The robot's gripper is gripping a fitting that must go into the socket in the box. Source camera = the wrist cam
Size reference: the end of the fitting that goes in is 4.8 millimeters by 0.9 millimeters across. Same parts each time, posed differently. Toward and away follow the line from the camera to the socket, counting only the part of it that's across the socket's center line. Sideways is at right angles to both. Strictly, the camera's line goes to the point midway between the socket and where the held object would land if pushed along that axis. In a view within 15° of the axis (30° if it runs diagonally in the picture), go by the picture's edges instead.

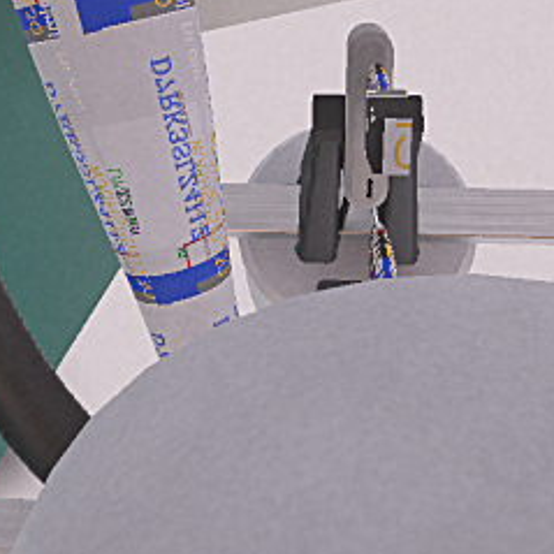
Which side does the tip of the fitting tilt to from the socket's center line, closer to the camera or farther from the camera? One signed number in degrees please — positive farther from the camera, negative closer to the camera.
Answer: 0.0
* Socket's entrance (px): (369, 188)
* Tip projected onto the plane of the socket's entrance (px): (369, 188)
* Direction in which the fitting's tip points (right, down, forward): [0.06, -0.30, 0.95]

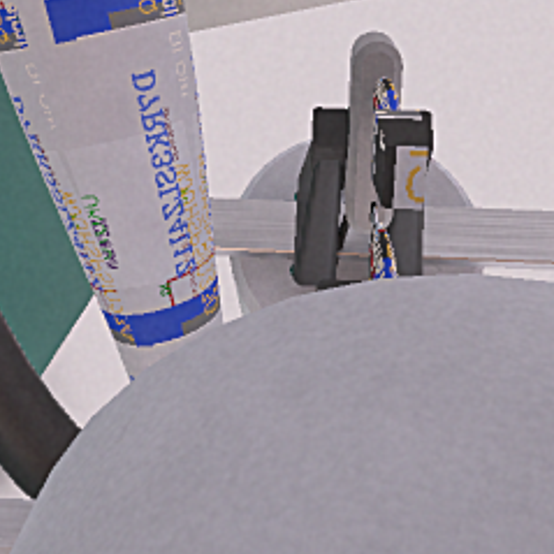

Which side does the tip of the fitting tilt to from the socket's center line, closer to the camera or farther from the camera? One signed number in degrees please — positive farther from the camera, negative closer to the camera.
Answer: 0.0
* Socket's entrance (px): (373, 212)
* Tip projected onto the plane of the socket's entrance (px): (373, 211)
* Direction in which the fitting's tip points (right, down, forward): [0.06, -0.30, 0.95]

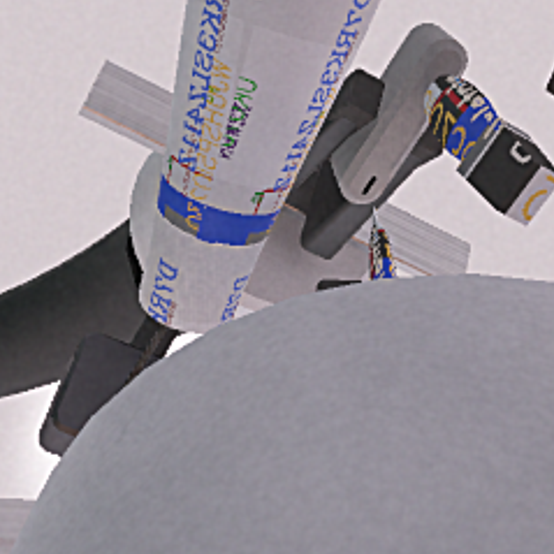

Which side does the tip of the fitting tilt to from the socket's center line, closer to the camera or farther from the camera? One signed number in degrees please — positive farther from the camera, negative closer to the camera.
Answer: 8.6
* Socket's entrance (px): (369, 185)
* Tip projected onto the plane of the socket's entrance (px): (364, 196)
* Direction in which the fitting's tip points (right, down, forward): [0.06, -0.30, 0.95]
